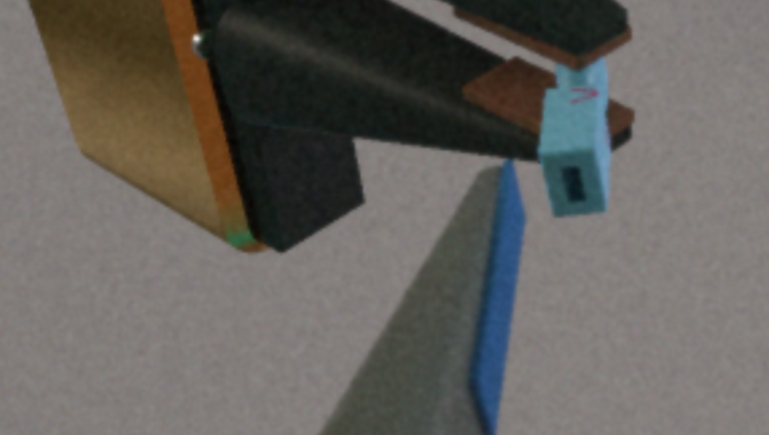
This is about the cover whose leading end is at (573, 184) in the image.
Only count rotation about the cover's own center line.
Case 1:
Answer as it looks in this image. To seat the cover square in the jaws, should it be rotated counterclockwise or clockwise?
Clockwise
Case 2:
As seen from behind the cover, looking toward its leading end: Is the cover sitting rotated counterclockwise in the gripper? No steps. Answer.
No
